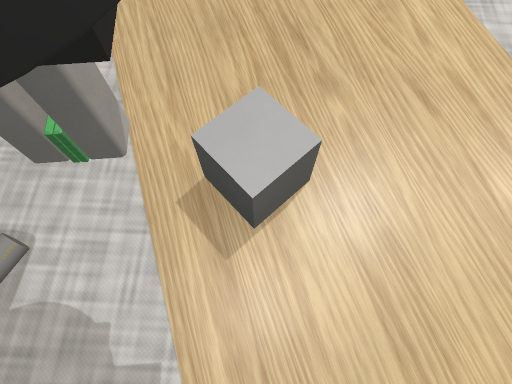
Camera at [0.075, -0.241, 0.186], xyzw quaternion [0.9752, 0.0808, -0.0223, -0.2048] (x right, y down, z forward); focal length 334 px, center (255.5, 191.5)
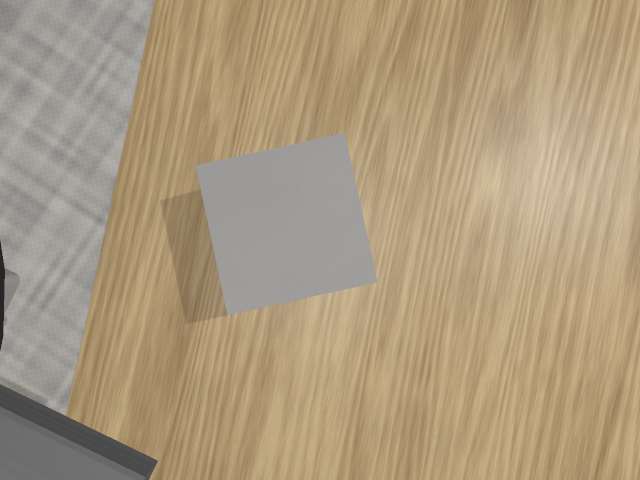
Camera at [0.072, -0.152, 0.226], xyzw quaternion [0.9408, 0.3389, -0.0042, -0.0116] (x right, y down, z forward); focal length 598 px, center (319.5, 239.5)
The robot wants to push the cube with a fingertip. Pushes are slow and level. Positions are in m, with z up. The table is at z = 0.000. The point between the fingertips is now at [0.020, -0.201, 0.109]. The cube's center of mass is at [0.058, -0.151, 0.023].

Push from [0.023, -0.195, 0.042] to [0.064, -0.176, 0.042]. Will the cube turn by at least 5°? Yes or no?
Yes
